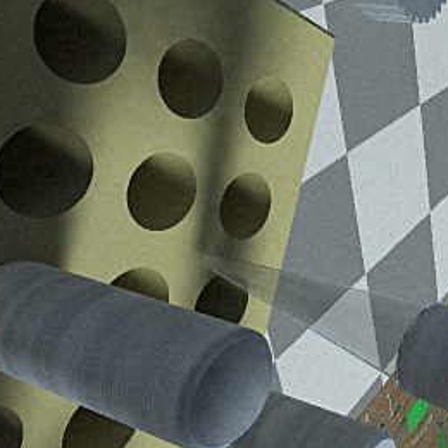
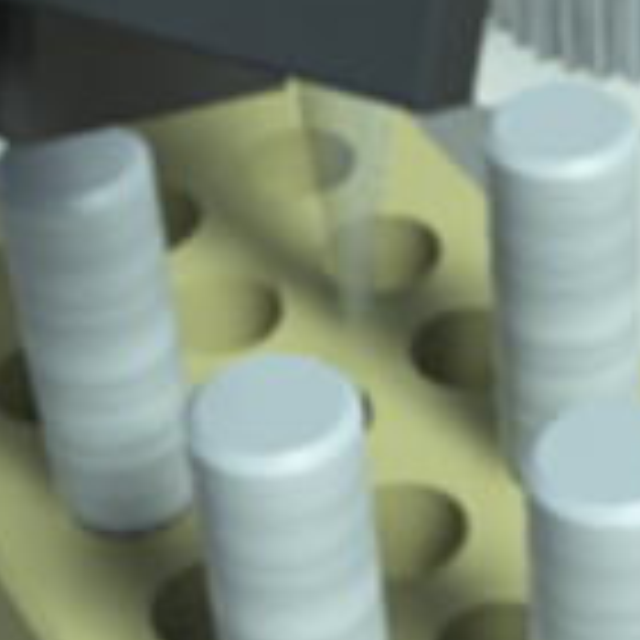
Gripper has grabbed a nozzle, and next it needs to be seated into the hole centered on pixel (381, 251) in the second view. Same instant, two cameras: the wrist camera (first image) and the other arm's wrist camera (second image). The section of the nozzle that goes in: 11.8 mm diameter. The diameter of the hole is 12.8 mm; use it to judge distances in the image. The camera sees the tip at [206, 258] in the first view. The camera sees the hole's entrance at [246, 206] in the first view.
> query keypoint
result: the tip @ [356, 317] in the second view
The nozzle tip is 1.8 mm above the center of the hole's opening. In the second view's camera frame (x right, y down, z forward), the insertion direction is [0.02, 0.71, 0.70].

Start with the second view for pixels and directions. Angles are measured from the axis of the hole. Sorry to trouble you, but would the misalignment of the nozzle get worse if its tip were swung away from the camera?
Yes
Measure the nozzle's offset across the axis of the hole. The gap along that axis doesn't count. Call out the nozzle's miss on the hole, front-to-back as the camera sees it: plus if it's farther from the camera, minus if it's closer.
-12.5 mm
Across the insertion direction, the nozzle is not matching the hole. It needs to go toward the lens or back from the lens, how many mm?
Back from the lens, 12.5 mm.
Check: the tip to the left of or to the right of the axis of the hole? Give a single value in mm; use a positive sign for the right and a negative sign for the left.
-3.2
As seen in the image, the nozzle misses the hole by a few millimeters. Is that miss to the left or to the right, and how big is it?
To the left, 3.2 mm
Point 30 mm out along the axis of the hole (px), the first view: [384, 237]
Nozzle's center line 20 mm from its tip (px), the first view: [297, 295]
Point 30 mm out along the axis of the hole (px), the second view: [358, 3]
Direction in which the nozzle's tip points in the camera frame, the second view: [-0.04, 0.66, 0.75]
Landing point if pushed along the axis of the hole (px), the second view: [357, 331]
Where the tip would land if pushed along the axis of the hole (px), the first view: [198, 256]
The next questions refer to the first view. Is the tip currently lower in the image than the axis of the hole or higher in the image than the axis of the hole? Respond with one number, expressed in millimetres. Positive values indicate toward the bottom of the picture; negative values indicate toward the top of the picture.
10.6
